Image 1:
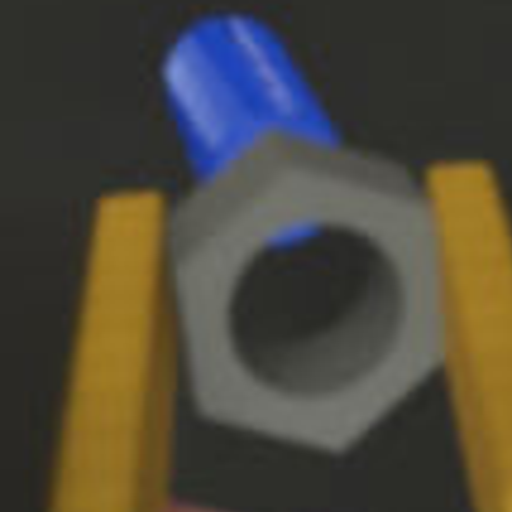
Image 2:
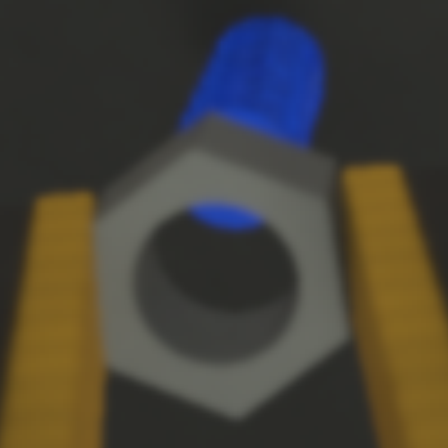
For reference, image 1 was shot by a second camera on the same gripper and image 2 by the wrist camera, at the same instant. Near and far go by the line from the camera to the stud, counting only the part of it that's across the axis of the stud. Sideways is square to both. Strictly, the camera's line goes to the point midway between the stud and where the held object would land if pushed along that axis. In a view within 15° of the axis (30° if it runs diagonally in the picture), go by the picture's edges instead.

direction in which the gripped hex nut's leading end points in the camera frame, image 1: [-0.24, -0.13, 0.96]
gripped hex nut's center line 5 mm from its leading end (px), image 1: [316, 309]
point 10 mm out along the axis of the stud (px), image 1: [324, 266]
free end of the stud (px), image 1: [278, 179]
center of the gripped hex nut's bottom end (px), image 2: [232, 236]
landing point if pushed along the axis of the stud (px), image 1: [254, 184]
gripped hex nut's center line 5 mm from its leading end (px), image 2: [216, 284]
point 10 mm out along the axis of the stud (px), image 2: [203, 250]
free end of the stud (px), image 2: [233, 168]
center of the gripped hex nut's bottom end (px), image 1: [291, 259]
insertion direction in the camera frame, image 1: [-0.24, -0.13, 0.96]
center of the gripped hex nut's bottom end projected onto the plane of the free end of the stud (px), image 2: [255, 165]

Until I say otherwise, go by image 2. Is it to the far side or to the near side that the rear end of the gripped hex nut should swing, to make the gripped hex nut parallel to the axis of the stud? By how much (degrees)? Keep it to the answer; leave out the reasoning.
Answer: 0 degrees

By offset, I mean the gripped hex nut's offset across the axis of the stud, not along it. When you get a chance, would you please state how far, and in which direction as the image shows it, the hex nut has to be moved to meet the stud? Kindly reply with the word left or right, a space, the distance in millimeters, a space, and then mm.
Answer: left 1 mm
